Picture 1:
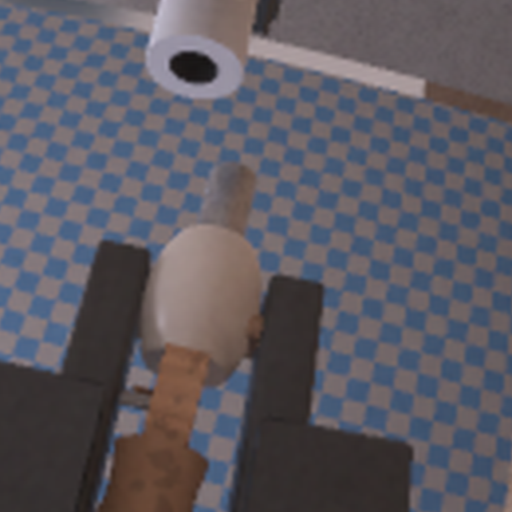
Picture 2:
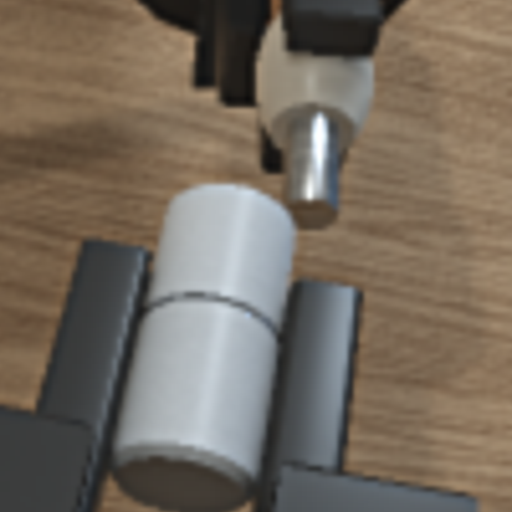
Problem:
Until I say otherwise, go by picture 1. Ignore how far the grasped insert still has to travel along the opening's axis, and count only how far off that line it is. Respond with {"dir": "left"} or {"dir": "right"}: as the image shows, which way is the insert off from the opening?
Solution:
{"dir": "right"}
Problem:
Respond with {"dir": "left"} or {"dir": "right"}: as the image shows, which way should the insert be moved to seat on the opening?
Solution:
{"dir": "left"}
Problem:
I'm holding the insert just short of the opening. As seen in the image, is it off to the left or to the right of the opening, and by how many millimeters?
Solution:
To the right, 8.6 mm
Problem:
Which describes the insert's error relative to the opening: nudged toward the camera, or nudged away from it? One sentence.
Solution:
It's nudged away from the camera.
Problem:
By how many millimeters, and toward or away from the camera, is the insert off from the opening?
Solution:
8.6 mm away from the camera.
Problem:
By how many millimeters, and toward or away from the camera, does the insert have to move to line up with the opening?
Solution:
8.6 mm toward the camera.
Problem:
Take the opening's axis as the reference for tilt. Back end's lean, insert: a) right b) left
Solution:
b
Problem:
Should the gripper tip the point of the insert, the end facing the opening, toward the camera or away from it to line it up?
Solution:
Toward the camera
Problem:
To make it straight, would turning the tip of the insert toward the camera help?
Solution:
Yes
